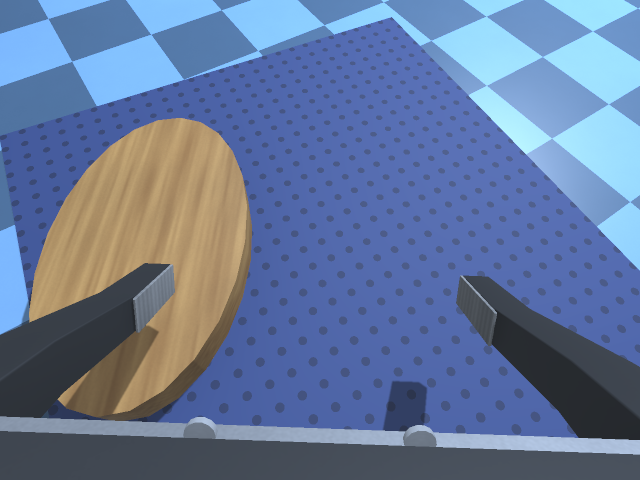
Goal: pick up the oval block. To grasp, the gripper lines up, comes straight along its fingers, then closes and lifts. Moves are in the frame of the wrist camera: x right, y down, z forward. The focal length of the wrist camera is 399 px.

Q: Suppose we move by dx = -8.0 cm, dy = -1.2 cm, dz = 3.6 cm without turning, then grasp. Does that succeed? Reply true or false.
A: true
